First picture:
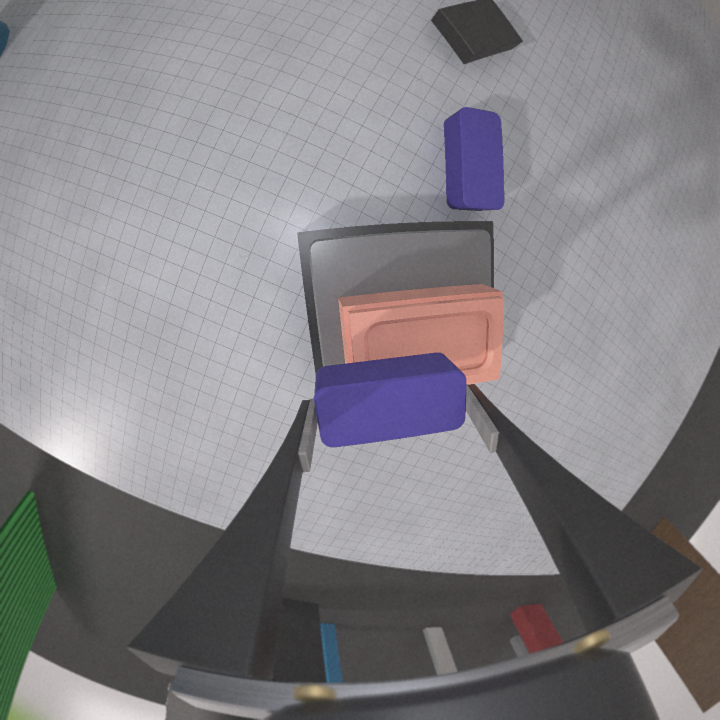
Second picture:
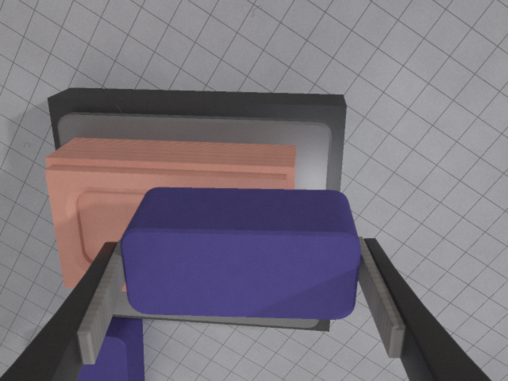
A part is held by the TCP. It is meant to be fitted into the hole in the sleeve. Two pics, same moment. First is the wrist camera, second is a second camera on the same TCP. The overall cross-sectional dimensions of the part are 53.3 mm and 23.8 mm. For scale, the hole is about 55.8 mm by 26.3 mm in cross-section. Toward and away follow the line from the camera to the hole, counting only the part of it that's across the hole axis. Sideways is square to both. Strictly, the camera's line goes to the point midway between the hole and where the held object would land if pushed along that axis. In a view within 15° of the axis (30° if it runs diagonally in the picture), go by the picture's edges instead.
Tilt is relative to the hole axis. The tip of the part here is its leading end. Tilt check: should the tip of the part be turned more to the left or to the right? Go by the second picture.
right

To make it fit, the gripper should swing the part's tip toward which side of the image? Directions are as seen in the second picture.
Right

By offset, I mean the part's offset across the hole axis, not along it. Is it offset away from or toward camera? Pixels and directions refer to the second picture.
Toward

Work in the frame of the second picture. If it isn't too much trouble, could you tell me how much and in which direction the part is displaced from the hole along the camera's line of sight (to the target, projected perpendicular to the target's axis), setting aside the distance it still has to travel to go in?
18 mm toward the camera

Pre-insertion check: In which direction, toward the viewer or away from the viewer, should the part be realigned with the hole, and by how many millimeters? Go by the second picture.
Away from the viewer, 18 mm

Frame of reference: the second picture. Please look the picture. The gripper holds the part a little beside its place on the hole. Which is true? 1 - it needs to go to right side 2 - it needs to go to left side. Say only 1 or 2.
2

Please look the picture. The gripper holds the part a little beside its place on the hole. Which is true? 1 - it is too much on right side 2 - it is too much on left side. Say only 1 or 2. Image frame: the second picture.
1
